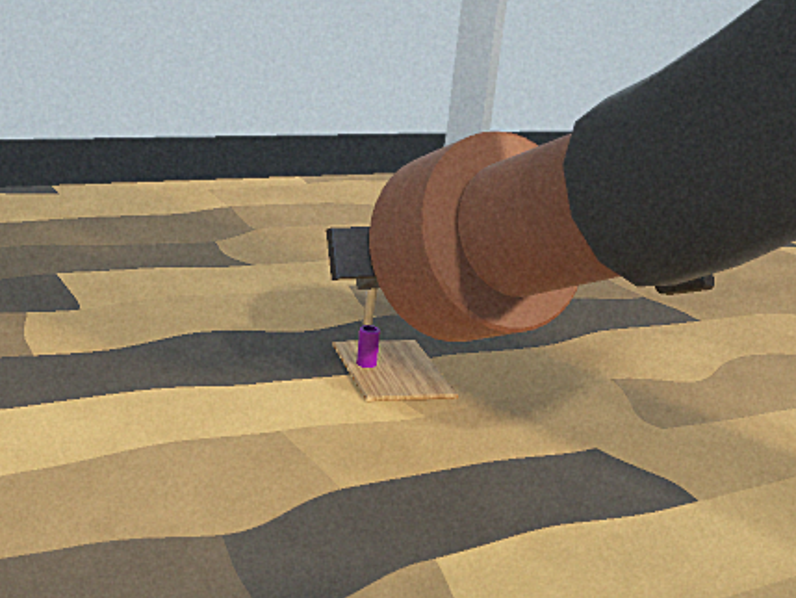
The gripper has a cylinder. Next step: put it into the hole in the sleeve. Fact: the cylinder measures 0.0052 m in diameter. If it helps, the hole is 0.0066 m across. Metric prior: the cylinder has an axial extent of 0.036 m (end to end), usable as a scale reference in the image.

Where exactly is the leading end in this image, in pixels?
(367, 324)
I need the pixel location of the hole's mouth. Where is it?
(370, 328)
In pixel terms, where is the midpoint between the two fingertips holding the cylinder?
(371, 271)
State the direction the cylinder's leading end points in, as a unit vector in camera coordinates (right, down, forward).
[-0.15, 0.91, 0.38]
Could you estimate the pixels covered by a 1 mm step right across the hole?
2.0
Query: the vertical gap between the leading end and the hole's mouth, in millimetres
1 mm
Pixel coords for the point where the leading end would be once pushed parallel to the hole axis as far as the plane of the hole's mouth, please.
(366, 326)
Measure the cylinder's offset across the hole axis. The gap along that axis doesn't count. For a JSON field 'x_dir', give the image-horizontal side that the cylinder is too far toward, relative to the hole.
left
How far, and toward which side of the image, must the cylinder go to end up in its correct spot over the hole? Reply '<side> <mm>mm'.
right 2mm
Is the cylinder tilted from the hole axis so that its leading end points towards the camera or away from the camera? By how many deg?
Can't tell exactly from this view: somewhere between 26.0° towards and 7.0° away. I'd look again from closer, or from another side.
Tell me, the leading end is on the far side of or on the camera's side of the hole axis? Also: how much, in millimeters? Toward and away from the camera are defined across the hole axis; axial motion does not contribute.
Can't tell exactly from this view: somewhere between 5 mm to the camera's side and 6 mm to the far side. A closer look or another angle would help.
